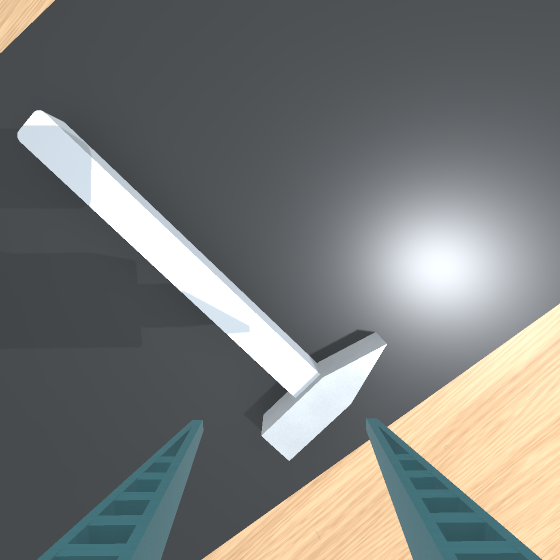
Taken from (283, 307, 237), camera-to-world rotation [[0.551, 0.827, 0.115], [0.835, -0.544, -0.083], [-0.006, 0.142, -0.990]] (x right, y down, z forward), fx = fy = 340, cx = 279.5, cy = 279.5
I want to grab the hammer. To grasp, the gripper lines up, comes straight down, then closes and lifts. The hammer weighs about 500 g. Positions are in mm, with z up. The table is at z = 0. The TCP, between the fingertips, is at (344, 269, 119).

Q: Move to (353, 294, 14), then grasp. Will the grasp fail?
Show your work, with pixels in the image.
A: Open fingertips: (276, 329) and (366, 328)
Their height above the table: 14 mm
Way in: a finger hits the hammer at (276, 334).
Answer: Yes.

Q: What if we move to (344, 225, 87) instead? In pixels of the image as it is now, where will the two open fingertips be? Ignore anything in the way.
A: (142, 435) and (270, 434)

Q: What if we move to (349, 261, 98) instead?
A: (206, 416) and (345, 414)
